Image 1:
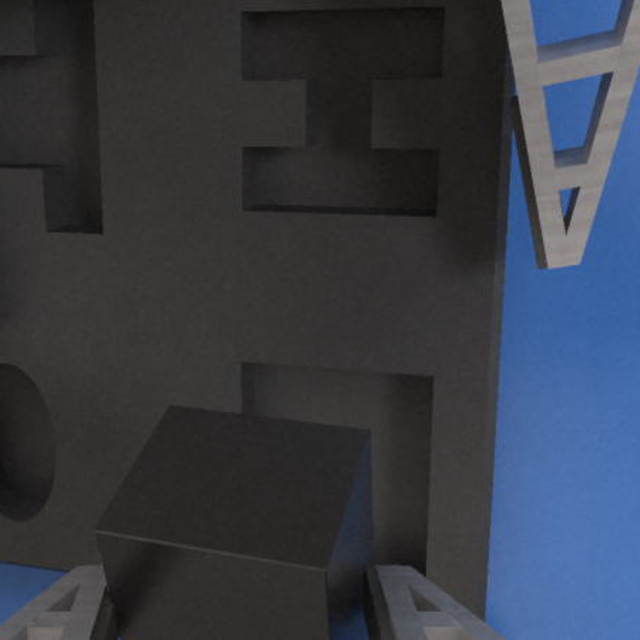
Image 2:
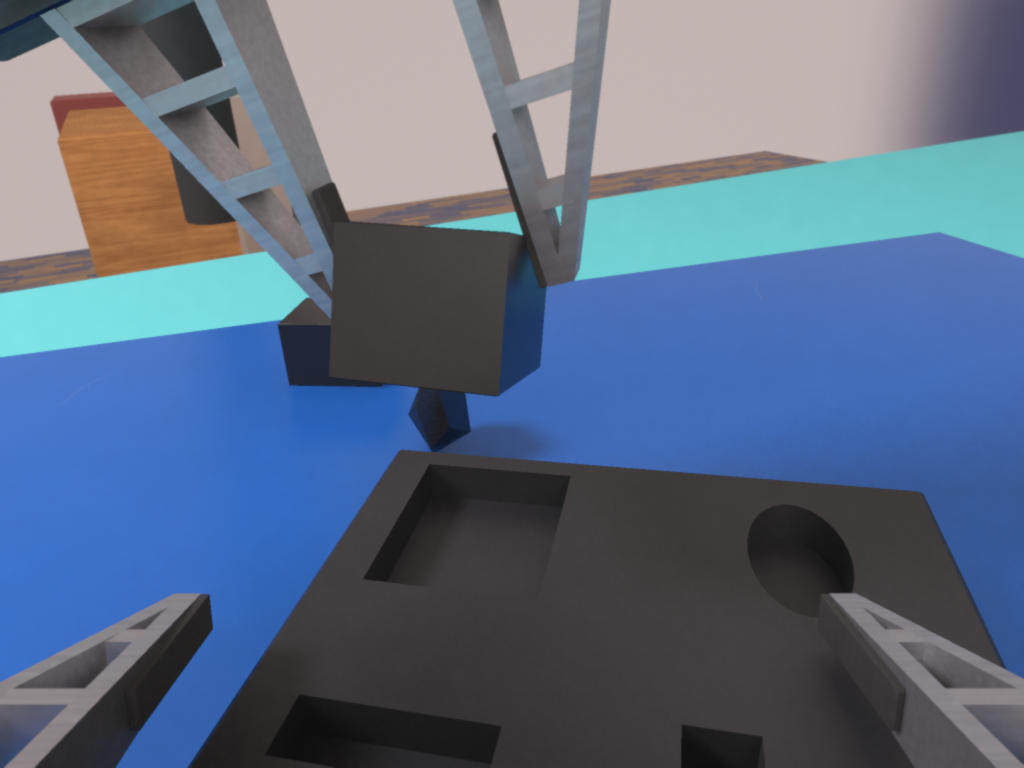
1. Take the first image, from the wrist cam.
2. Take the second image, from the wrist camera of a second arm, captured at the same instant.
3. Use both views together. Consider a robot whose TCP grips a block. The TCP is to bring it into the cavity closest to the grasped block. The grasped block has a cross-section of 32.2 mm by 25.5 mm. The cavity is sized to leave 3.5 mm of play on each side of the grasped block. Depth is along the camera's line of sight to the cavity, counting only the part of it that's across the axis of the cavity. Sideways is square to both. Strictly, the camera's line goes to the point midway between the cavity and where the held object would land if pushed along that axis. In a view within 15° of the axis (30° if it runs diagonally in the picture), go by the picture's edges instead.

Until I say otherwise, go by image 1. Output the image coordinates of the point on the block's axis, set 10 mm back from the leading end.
(254, 571)
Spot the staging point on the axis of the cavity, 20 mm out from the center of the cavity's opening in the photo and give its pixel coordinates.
(309, 531)
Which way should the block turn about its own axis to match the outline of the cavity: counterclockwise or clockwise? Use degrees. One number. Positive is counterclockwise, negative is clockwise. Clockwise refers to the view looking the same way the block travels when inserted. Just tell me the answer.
0
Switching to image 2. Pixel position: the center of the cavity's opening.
(476, 522)
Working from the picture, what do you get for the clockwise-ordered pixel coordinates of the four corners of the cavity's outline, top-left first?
(429, 464), (570, 475), (538, 600), (362, 579)
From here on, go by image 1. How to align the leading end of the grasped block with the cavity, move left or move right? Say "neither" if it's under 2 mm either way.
Right
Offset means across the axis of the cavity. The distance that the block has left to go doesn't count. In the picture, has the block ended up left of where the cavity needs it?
Yes
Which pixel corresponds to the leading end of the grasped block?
(276, 514)
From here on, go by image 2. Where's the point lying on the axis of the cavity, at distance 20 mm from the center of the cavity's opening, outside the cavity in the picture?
(469, 436)
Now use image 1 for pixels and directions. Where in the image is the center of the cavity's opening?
(333, 478)
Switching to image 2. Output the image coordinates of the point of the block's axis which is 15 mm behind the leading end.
(451, 280)
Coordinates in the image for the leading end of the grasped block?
(445, 372)
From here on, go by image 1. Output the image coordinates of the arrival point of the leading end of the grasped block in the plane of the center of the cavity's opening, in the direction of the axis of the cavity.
(331, 413)
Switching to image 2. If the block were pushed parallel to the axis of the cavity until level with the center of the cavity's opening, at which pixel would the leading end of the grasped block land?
(462, 561)
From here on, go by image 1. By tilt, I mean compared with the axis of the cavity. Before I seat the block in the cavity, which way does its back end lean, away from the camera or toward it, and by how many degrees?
Away from the camera, by 17 degrees.
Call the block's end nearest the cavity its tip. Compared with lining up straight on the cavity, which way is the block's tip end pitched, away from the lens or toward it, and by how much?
Toward the lens, 17°
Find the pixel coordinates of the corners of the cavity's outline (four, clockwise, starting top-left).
(240, 361), (433, 376), (425, 594), (242, 569)
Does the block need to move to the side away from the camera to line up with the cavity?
Yes
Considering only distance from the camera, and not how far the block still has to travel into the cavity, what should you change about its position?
Move it farther from the camera
